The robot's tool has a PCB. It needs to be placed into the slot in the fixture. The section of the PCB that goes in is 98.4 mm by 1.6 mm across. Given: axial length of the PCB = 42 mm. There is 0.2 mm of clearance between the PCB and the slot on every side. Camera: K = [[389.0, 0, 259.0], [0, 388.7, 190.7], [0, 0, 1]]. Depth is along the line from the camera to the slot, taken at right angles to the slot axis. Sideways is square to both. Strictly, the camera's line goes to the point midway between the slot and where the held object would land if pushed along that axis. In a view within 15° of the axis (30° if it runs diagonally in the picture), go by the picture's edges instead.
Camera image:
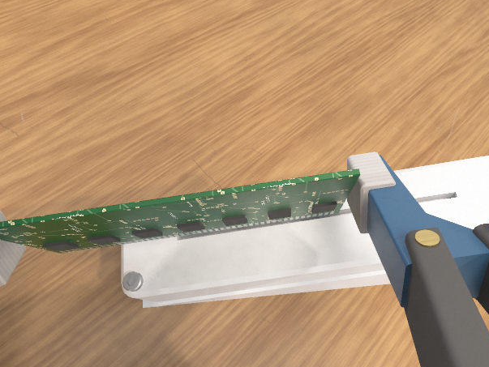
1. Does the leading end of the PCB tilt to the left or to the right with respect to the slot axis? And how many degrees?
2° left

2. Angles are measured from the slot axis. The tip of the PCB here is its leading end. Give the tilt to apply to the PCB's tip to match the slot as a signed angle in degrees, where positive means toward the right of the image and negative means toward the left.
+2°

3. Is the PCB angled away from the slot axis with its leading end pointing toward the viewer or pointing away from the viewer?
Away

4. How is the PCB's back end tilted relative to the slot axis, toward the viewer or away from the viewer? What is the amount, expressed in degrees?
5° toward
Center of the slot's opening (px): [312, 216]
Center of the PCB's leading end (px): [198, 231]
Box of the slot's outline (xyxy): [182, 192, 450, 239]
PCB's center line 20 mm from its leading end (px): [183, 219]
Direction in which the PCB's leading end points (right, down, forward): [0.07, 0.28, 0.96]
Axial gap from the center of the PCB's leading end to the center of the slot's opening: 4.0 mm
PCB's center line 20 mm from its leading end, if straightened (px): [180, 215]
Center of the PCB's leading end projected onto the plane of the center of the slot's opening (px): [201, 233]
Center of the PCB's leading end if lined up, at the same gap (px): [312, 213]
